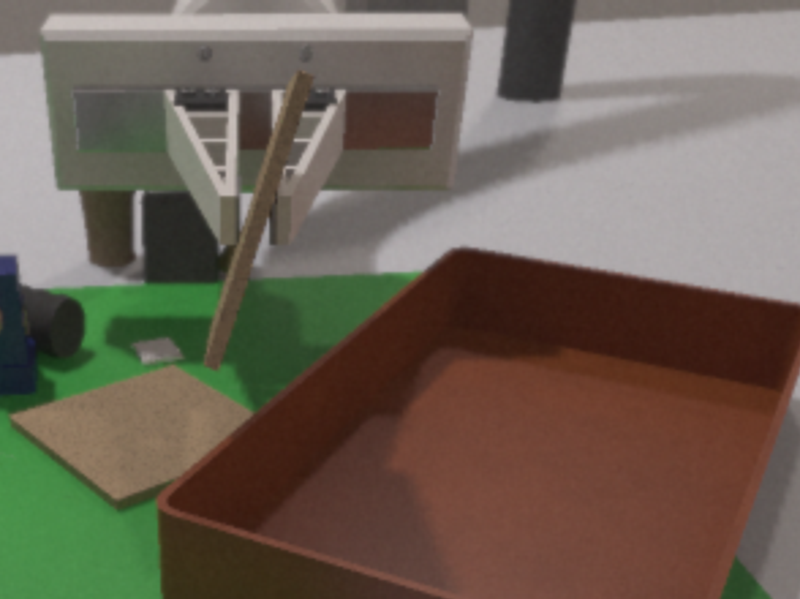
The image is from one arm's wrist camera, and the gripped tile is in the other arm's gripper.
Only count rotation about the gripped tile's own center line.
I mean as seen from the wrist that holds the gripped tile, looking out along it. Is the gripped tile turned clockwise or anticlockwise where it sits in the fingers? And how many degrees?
Anticlockwise, 19 degrees
